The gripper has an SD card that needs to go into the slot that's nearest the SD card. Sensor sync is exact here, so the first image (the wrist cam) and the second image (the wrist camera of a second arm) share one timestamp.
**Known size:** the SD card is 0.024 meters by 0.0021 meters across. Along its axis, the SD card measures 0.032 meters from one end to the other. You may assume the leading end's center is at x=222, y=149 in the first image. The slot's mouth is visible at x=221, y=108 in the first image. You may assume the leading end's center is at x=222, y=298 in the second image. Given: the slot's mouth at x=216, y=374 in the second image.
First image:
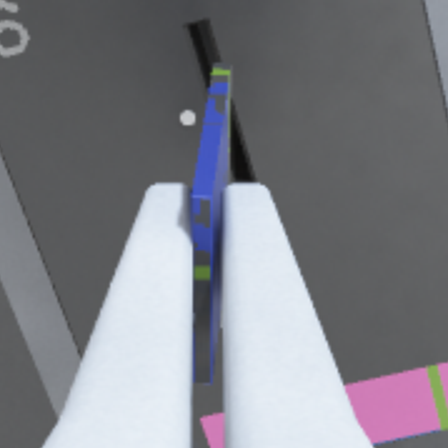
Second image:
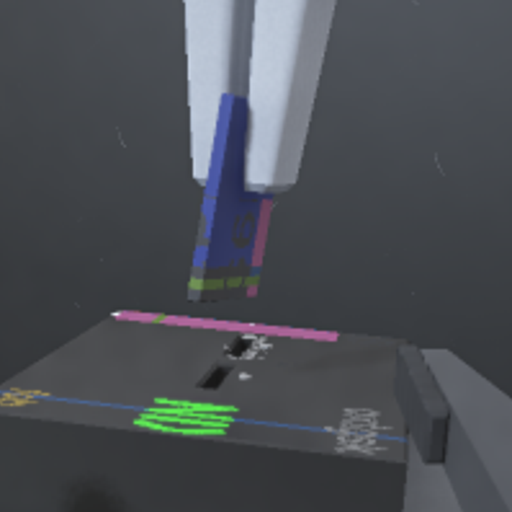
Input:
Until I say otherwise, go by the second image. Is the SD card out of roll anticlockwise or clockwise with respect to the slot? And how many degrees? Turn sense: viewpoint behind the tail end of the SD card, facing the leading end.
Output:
Clockwise, 16 degrees
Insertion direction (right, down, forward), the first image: [0.00, -0.49, 0.87]
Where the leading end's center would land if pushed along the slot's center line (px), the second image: x=216, y=374
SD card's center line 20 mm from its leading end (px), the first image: x=210, y=234
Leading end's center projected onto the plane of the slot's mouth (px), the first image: x=221, y=108
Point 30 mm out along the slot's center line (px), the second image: x=231, y=189
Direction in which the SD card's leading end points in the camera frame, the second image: [-0.16, 0.98, 0.12]
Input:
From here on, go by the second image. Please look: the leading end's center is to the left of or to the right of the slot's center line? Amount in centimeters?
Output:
0.00 cm
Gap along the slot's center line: 1.25 cm
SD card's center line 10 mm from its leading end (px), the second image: x=233, y=237
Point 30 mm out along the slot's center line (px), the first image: x=223, y=217
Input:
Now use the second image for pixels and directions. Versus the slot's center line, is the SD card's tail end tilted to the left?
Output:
No
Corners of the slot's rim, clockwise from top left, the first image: x=187, y=28, x=205, y=23, x=253, y=184, x=236, y=189
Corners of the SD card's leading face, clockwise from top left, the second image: x=186, y=300, x=244, y=294, x=256, y=296, x=198, y=303
